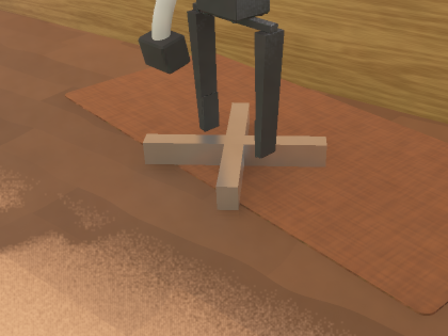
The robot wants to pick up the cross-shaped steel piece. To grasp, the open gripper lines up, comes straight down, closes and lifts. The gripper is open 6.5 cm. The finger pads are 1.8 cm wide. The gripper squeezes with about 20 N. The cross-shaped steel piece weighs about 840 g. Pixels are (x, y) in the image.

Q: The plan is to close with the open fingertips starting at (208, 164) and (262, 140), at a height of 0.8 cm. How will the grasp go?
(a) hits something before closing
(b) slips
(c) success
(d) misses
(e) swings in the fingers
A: c
